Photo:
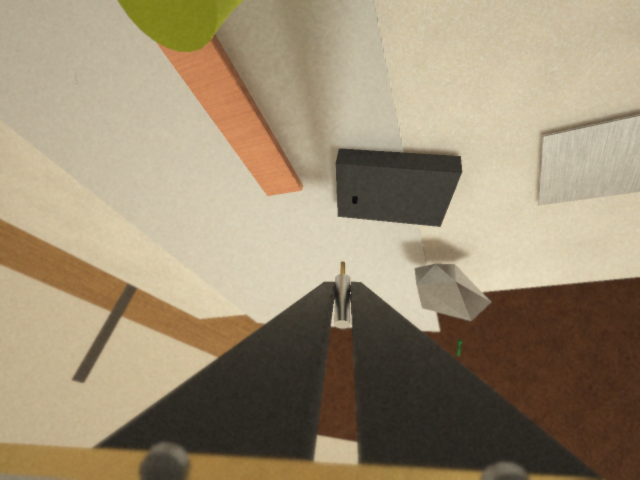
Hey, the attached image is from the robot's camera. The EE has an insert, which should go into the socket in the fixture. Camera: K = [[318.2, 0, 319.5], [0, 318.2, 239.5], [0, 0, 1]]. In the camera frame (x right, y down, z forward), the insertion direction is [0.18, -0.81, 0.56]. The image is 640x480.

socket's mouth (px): (354, 199)
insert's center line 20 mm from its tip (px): (342, 298)
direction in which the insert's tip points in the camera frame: [0.05, -0.78, 0.63]
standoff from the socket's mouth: 44 mm
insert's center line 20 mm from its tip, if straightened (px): (337, 299)
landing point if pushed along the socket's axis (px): (353, 201)
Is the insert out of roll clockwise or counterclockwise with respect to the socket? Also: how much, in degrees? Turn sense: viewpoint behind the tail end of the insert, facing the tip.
Unclear from this view: somewhere between 6.0° clockwise and 27.0° counterclockwise. A closer look or another angle would help.
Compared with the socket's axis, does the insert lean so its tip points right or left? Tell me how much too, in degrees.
7.2° left
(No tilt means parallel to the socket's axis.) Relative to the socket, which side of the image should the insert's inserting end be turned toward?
Right
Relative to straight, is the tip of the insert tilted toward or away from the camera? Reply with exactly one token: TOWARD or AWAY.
AWAY
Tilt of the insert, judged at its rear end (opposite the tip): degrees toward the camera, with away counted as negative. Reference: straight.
4.8°
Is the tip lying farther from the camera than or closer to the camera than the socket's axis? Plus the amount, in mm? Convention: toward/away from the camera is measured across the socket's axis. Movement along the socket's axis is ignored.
1 mm farther
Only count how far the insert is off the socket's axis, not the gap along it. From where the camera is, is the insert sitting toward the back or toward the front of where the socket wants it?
back
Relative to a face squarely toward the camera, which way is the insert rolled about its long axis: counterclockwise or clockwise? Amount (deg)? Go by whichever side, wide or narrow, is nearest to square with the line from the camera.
Hard to tell from this view: somewhere between 16.0° clockwise and 18.0° counterclockwise. A closer look or another angle would help.
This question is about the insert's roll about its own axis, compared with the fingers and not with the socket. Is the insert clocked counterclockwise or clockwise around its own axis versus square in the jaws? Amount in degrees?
Can't tell exactly from this view: somewhere between 25.0° clockwise and 9.0° counterclockwise. A closer look or another angle would help.
